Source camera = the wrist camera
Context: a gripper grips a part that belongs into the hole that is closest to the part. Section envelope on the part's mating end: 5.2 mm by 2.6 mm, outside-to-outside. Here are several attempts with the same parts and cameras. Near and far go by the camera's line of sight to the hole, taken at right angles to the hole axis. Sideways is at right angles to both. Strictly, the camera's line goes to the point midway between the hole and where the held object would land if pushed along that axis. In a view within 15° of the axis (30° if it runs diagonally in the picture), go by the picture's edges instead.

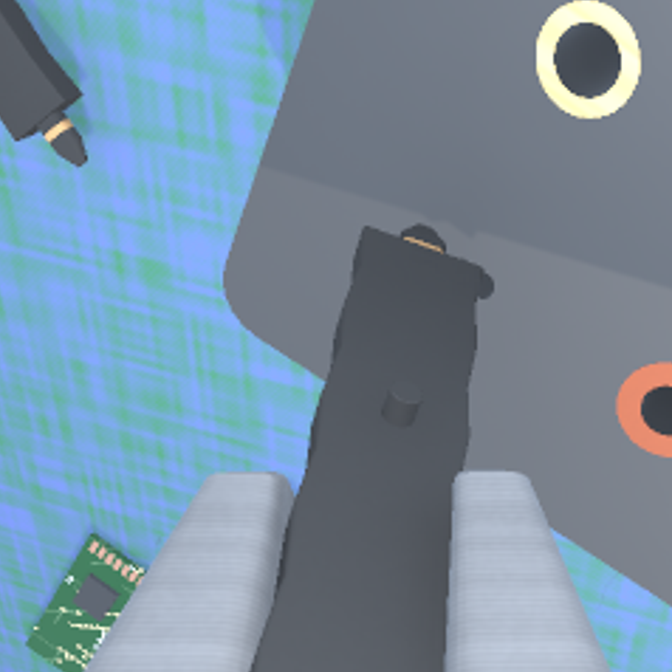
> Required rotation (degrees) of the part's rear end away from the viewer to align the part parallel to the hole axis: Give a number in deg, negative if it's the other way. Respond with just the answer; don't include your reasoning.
6
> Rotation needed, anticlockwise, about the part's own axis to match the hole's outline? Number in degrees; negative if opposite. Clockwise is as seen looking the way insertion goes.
-6
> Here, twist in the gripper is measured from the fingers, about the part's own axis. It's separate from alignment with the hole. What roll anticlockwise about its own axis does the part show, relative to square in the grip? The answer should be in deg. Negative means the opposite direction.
-22
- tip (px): (424, 229)
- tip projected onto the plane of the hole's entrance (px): (431, 224)

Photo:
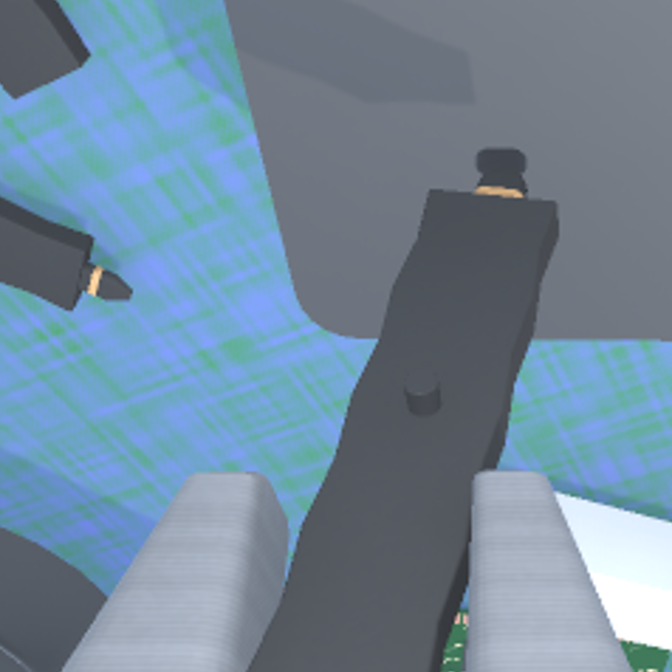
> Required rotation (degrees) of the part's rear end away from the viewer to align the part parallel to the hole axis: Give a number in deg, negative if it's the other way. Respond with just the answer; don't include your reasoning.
-9
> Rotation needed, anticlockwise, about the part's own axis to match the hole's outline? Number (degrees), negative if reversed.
1
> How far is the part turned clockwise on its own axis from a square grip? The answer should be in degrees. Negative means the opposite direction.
-1
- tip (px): (508, 169)
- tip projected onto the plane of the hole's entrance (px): (513, 132)

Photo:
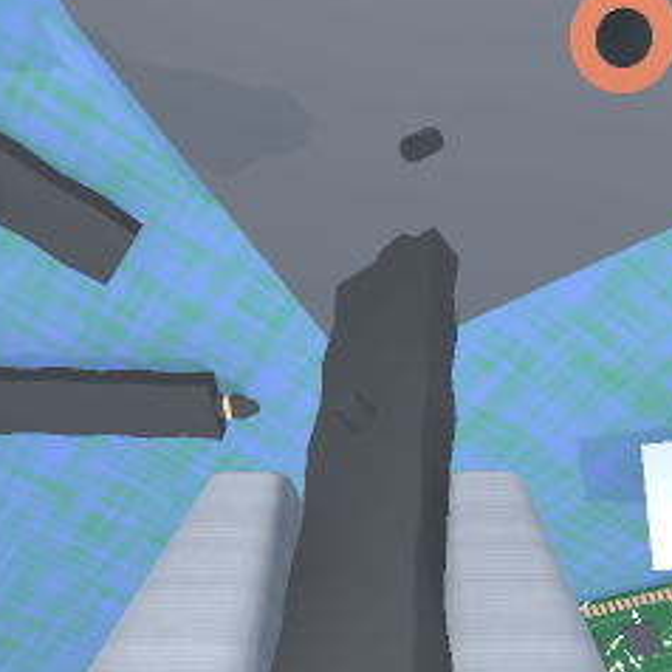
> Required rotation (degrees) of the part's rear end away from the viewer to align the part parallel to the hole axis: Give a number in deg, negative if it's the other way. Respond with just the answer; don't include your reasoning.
2
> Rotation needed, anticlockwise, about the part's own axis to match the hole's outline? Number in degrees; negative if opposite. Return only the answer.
-4
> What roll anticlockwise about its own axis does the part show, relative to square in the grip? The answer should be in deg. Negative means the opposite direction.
31
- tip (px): (400, 240)
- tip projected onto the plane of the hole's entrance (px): (415, 163)

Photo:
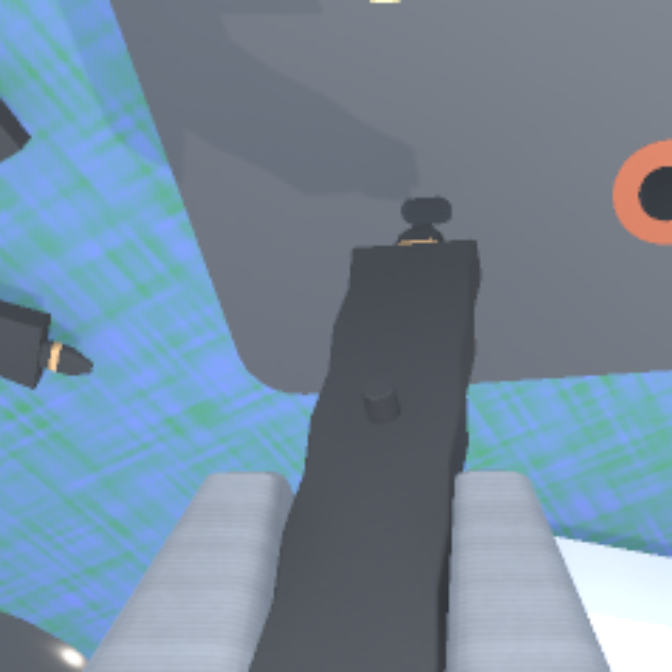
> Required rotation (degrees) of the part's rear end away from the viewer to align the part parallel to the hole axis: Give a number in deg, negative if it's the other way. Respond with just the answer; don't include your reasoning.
0
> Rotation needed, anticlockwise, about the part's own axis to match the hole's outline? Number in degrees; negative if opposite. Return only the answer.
0
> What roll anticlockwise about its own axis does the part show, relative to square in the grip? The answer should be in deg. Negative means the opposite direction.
4
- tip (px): (423, 227)
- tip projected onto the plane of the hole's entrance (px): (426, 209)

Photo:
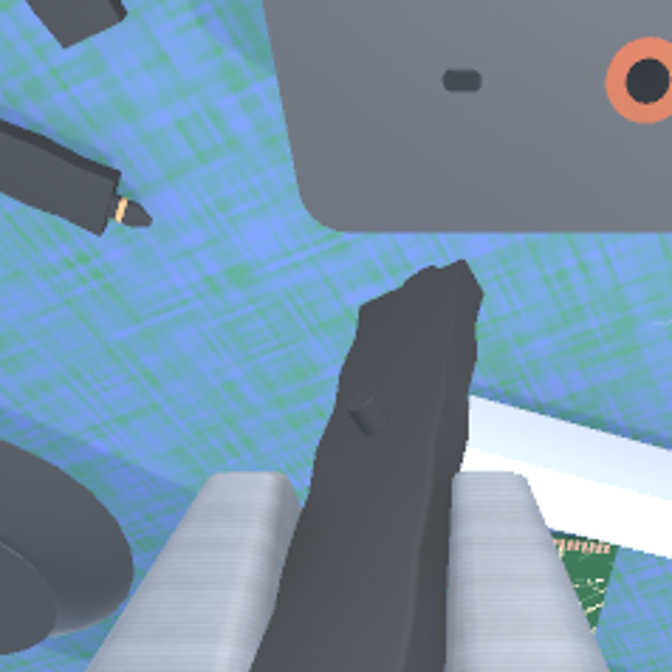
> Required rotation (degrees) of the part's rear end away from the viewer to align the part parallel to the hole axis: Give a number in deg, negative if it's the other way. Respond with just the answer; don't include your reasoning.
6
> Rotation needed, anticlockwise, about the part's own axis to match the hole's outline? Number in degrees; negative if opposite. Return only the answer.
-25
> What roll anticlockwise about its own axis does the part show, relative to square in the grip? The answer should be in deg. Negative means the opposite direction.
25
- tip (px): (427, 271)
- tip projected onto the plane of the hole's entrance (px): (455, 90)
